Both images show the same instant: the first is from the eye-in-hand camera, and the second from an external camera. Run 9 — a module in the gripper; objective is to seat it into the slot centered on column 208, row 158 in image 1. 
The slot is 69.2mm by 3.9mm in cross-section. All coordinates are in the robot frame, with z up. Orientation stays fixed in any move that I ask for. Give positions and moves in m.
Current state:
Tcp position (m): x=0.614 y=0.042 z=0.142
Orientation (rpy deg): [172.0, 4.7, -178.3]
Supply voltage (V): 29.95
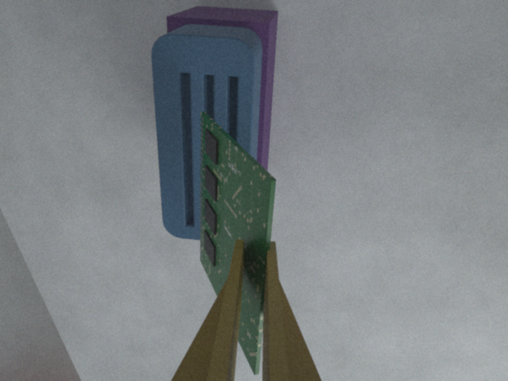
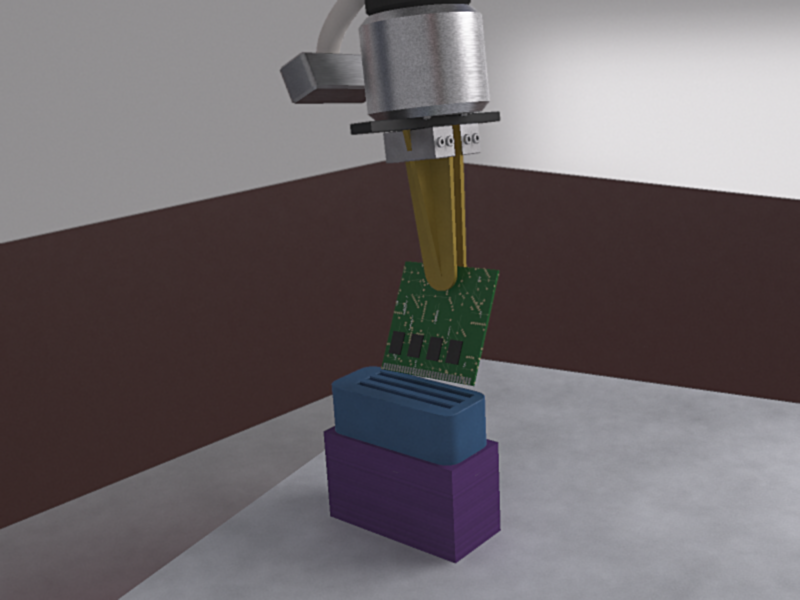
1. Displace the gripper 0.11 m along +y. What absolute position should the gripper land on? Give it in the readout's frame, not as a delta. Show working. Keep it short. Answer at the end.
Now at x=0.614 y=0.042 z=0.142
Move by x=0.000 y=0.110 z=0.000
x: 0.614 + 0.000 = 0.614
y: 0.042 + 0.110 = 0.152
z: 0.142 + 0.000 = 0.142
So: x=0.614 y=0.152 z=0.142
